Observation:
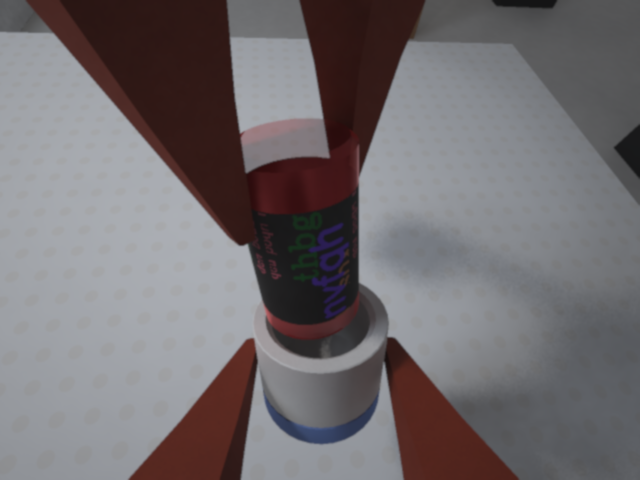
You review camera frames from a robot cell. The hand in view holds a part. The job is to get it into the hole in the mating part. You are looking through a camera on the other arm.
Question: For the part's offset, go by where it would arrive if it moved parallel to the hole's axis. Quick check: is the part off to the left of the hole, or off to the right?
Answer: It's off to the left.
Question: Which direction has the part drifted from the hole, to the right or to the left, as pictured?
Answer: It has drifted to the left.
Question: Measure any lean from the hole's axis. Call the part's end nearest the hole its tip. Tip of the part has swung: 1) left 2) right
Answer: 2
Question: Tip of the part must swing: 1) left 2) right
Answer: 1
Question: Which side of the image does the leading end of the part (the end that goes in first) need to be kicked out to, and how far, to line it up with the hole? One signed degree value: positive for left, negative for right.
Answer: 4°
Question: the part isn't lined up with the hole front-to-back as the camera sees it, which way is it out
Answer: back, away from the camera
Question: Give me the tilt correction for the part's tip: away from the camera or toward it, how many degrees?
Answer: Toward the camera, 6°
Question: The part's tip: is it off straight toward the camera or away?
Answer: Away, by 6°.
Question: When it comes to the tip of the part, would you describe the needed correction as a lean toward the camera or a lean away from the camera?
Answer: Toward
